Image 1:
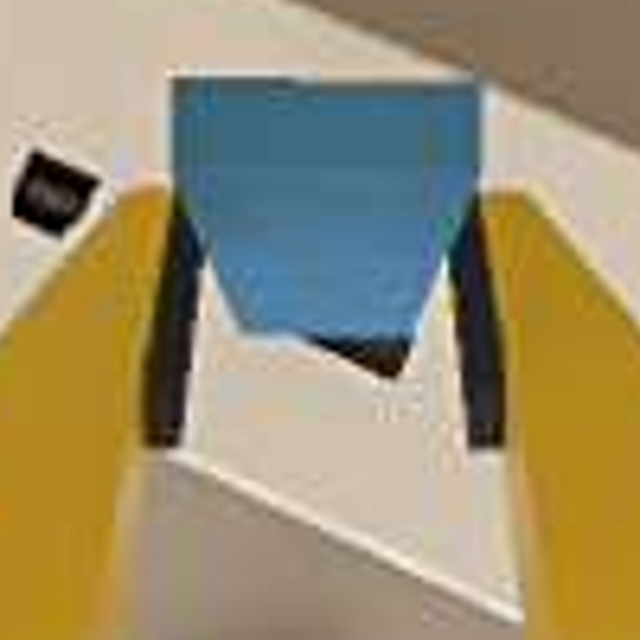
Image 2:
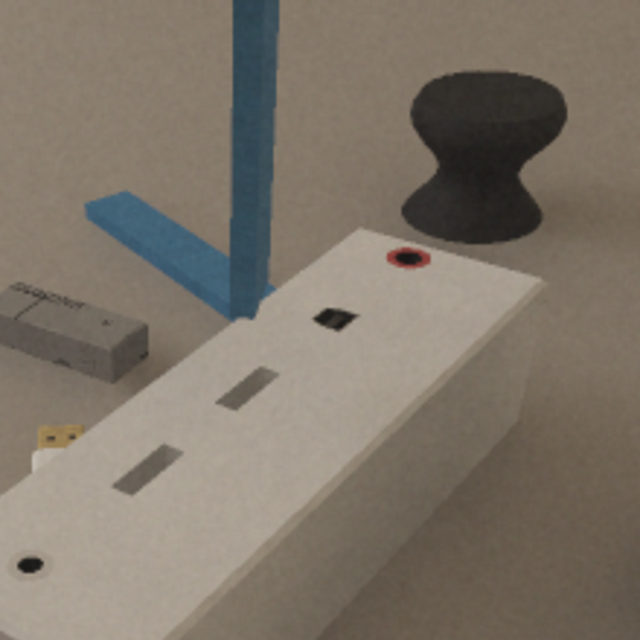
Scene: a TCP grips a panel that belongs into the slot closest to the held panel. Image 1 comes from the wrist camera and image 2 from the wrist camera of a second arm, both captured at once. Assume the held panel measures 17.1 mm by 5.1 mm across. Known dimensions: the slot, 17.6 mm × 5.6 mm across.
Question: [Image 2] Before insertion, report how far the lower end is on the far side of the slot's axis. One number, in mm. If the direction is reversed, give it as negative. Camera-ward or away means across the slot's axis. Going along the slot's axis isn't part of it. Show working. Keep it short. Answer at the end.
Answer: Lower end at (249, 298), slot at (248, 388)
Gap along the axis ≈ 20.3 mm
Pushed straight in, it lands at (247, 385)
Its miss has a component of 2.5 px away from the camera
Scale that way ≈ 2.54 px/mm
Offset = 2.5 / 2.54 = 1.0 mm
Answer: 1.0

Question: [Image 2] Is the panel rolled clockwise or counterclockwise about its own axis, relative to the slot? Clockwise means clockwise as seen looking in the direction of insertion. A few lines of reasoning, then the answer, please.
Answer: Across its lower end, its midline runs from (237, 297) to (261, 299)
Matched to the slot, that would run from (239, 294) to (260, 301)
So it's rolled about 24° counterclockwise
Answer: Counterclockwise

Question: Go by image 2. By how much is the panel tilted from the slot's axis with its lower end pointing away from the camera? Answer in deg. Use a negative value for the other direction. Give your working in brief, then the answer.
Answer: Lower end at (249, 298)
50 mm back along its center line: (256, 28)
If it were straight, that would be at (256, 28)
The difference has a component of 0.0 px away from the camera
At about 1.93 px/mm, that's 0.0 / 1.93 = 0.0 mm
Its rear end leans asin(0.0 / 50) = 0° that way
Answer: 0
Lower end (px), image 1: (325, 311)
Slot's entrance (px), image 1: (334, 326)
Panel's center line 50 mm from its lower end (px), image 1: (325, 242)
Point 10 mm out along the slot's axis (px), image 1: (334, 317)
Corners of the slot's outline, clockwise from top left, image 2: (214, 403), (260, 366), (281, 373), (235, 411)
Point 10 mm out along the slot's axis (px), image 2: (249, 346)
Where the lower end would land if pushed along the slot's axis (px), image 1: (325, 330)
